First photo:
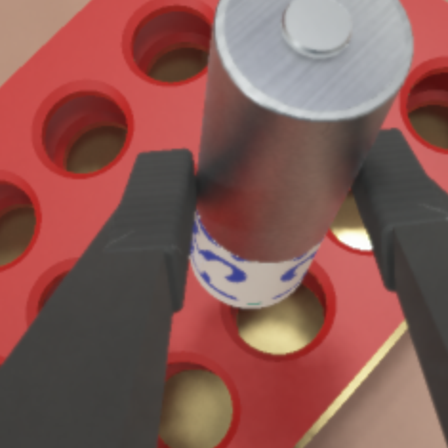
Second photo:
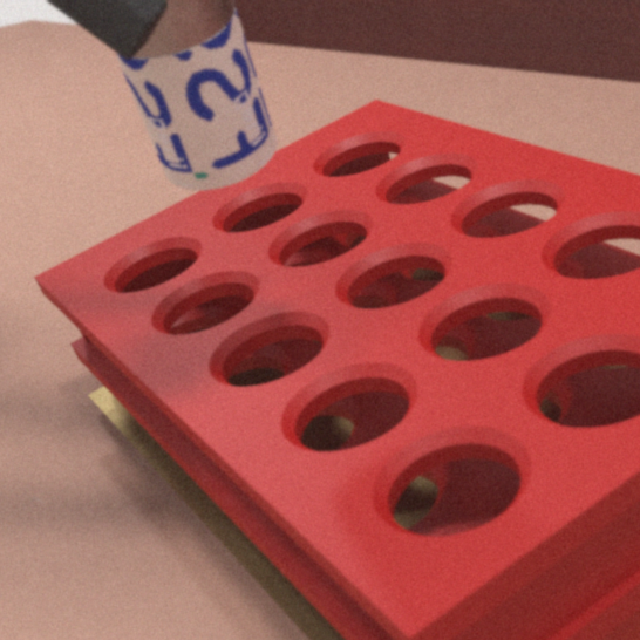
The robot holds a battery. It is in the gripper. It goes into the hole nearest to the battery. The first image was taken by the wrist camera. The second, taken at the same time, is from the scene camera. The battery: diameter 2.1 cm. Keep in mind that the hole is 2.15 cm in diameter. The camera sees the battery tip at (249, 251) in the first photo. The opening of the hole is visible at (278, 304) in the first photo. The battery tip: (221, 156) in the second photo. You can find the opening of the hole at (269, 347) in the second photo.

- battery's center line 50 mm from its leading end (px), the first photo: (288, 119)
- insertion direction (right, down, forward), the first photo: [0.02, 0.42, 0.91]
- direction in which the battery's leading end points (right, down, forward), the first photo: [-0.13, 0.51, 0.85]
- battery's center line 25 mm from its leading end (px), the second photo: (174, 26)
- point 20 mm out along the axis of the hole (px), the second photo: (233, 261)
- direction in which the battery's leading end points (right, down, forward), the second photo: [0.19, 0.67, 0.72]
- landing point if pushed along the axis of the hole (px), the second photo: (290, 334)
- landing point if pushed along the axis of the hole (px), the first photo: (258, 289)
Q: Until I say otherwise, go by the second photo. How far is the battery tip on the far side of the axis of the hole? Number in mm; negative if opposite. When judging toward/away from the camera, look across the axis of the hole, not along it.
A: 1.9
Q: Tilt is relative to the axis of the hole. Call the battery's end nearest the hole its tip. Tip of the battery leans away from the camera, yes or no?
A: Yes
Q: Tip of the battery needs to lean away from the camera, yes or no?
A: No
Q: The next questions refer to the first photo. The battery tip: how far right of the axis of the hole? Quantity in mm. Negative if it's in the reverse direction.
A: -4.2
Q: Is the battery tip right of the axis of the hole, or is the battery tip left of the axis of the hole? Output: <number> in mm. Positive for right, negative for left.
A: -4.2
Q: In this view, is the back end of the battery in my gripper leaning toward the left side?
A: No
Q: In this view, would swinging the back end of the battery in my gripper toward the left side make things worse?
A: No
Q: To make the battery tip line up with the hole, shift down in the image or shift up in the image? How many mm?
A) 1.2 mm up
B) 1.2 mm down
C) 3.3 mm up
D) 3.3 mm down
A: D
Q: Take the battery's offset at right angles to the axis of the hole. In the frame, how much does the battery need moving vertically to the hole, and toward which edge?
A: 3.3 mm, toward the bottom edge
